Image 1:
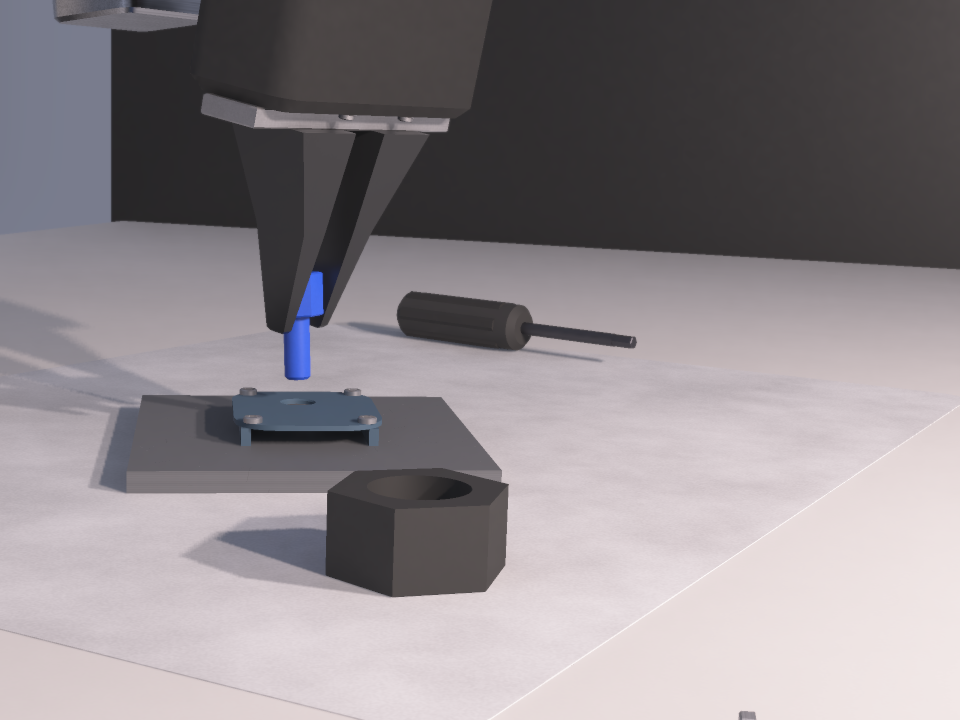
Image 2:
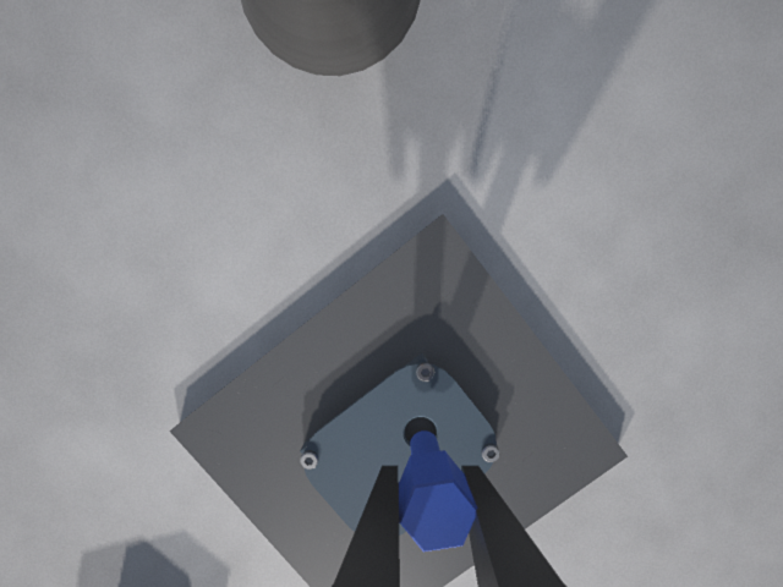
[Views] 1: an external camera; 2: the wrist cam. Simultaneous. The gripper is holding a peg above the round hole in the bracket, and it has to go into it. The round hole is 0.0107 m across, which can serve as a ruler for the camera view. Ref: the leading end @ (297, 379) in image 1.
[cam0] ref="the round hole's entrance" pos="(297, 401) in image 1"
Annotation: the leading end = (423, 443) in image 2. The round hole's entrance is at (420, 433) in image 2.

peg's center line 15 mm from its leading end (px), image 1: (296, 333)
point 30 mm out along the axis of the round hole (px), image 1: (299, 310)
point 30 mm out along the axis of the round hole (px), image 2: (428, 492)
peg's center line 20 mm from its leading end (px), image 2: (431, 479)
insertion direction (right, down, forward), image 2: [0.00, -0.11, 0.99]
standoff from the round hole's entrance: 7.4 mm
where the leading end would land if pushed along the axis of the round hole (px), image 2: (422, 431)
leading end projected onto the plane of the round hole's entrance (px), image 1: (297, 401)
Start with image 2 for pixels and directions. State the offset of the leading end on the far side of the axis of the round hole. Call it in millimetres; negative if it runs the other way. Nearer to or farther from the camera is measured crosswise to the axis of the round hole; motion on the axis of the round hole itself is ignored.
-0.5
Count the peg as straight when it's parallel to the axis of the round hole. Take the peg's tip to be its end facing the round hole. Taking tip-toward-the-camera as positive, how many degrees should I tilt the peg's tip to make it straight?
3 degrees
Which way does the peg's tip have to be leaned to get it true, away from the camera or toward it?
Toward
